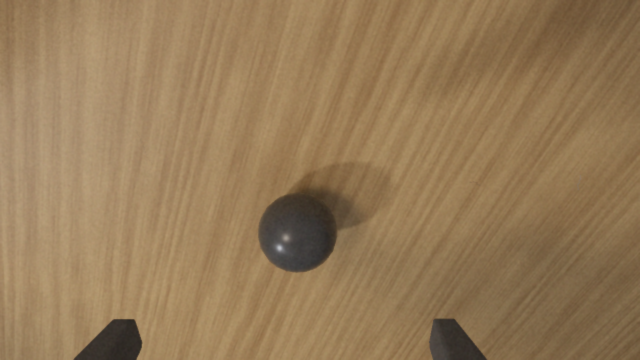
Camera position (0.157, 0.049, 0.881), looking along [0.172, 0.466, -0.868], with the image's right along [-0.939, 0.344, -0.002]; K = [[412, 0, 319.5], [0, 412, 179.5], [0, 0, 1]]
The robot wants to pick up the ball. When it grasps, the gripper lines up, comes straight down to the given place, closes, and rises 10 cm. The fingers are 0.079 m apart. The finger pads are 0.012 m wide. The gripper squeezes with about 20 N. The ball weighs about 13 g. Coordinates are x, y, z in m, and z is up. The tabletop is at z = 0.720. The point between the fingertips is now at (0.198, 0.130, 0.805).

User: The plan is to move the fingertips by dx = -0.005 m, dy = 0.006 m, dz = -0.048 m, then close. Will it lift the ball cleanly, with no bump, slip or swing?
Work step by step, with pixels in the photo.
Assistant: Open fingertips: (209, 234) and (419, 234)
Their height above the table: 0.037 m
Way in: clear.
Between the pads: nothing. They close 0.005 m short of it.
Answer: No

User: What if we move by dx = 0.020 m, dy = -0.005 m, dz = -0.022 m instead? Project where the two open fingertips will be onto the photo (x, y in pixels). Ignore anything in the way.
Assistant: (102, 282) and (349, 281)

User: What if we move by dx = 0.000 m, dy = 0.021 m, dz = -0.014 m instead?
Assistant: (191, 338) and (435, 337)
